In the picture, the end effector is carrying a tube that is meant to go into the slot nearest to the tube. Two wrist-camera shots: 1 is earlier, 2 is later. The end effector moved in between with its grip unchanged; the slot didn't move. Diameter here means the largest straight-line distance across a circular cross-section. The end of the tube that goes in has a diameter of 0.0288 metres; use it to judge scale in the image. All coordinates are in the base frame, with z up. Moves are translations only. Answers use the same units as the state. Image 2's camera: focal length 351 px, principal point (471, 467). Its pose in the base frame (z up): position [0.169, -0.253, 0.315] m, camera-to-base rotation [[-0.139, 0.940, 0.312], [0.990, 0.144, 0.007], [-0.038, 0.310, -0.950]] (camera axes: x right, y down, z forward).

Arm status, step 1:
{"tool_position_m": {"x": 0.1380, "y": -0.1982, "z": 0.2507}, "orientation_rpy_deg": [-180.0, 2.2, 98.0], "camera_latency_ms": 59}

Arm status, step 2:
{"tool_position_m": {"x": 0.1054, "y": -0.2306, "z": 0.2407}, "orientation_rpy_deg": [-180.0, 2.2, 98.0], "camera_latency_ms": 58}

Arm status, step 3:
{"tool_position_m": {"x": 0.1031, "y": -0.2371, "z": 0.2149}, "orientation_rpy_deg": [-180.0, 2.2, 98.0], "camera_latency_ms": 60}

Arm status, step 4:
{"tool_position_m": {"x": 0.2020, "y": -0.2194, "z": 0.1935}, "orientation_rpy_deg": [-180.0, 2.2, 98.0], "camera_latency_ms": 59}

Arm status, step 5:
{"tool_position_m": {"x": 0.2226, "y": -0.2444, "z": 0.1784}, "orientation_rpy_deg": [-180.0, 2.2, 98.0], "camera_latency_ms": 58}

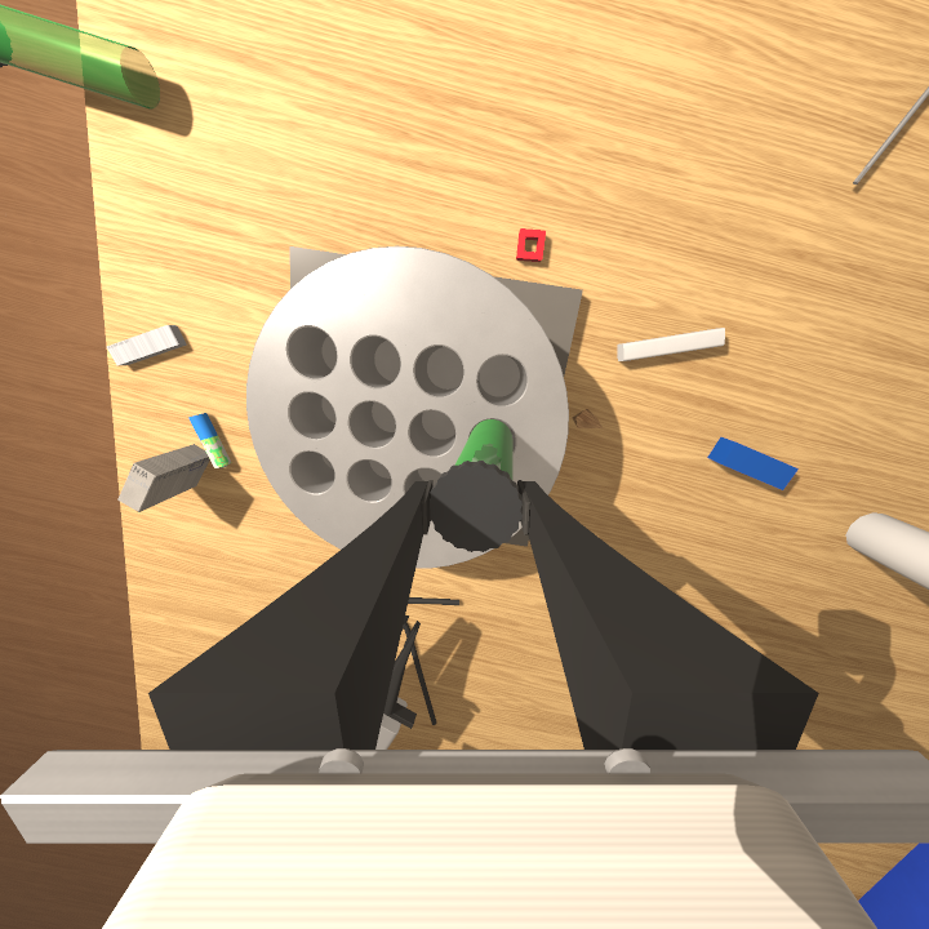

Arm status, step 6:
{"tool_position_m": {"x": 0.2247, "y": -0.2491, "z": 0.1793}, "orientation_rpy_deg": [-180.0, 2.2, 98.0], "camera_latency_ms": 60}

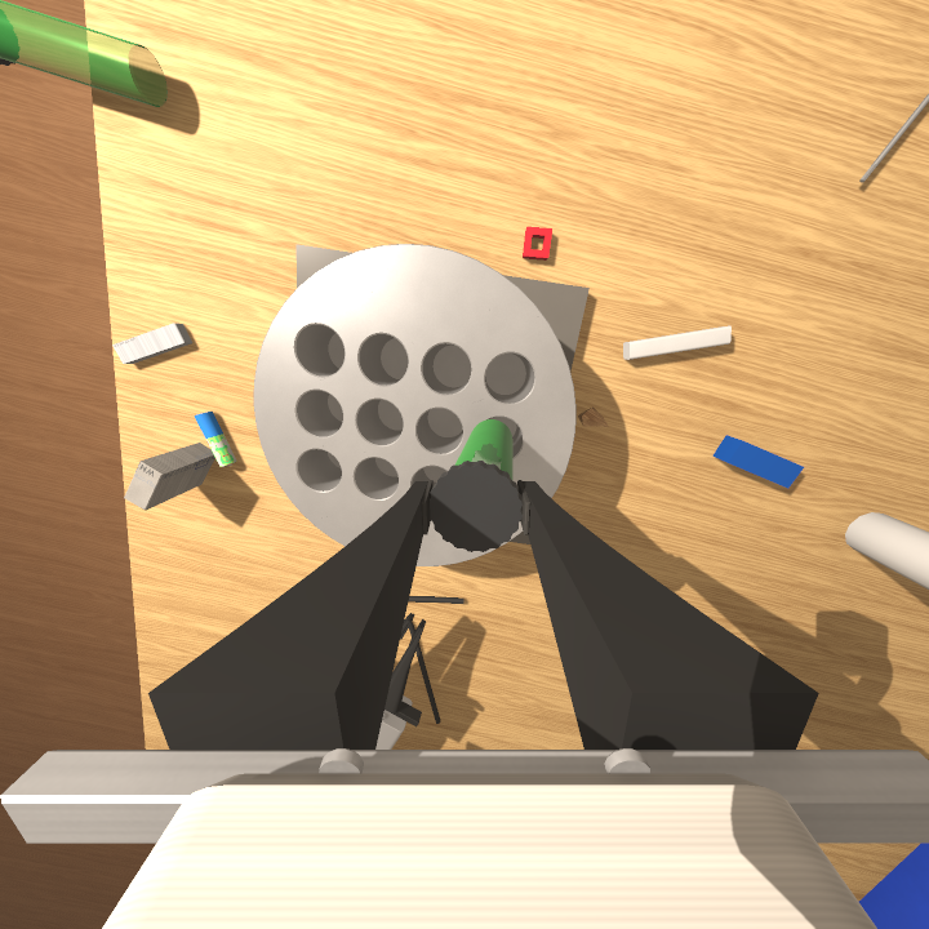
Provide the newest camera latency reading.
60 ms
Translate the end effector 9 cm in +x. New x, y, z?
{"x": 0.3147, "y": -0.2491, "z": 0.1793}
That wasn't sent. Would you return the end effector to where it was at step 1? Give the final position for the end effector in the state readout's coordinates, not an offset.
{"x": 0.1380, "y": -0.1982, "z": 0.2507}
